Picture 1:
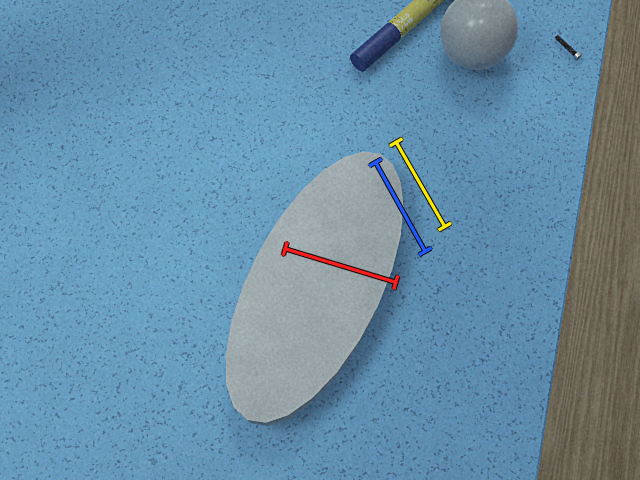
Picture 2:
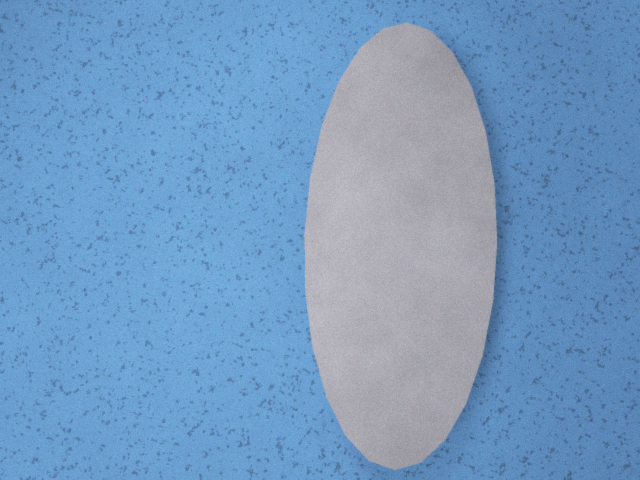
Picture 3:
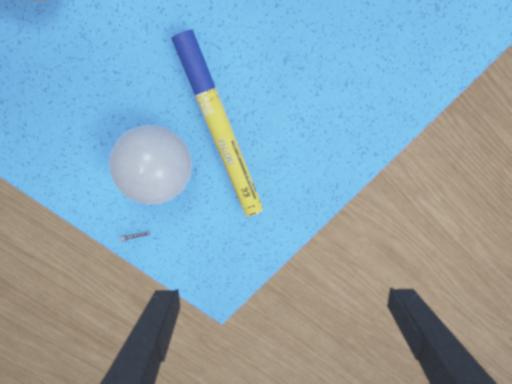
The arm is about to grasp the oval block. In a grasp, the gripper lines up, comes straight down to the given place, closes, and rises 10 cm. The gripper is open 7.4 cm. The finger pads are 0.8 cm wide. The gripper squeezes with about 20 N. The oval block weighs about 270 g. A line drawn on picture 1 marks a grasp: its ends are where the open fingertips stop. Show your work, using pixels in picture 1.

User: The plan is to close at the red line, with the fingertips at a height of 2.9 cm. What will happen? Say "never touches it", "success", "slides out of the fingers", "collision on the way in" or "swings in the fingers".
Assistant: Open fingertips: (285, 248) and (395, 282)
Way in: clear.
Between the pads: nothing. They close 0.6 cm short of it.
Answer: never touches it
